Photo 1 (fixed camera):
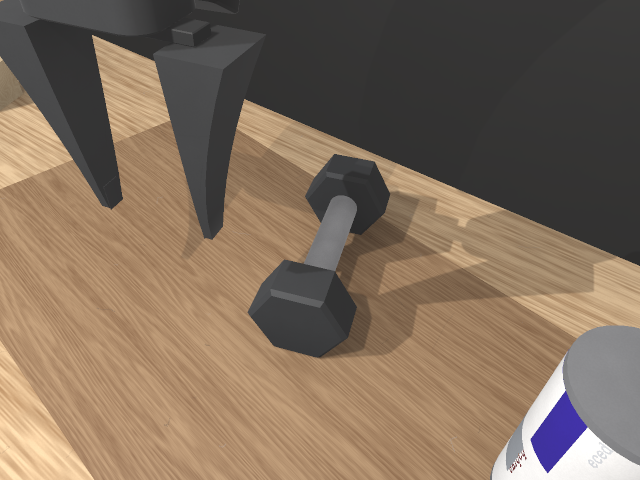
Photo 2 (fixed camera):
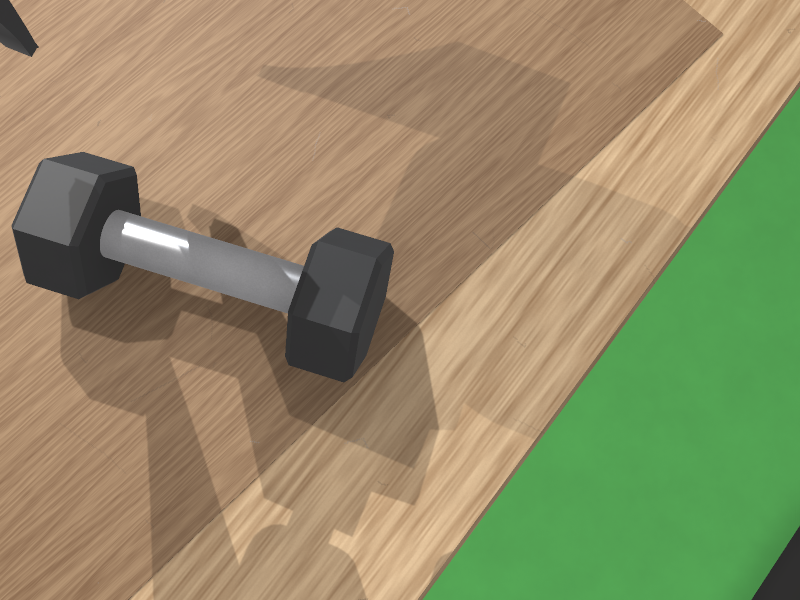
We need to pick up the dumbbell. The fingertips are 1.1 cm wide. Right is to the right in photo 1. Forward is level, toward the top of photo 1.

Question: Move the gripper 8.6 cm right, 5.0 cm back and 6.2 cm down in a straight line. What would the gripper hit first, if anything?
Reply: Nothing
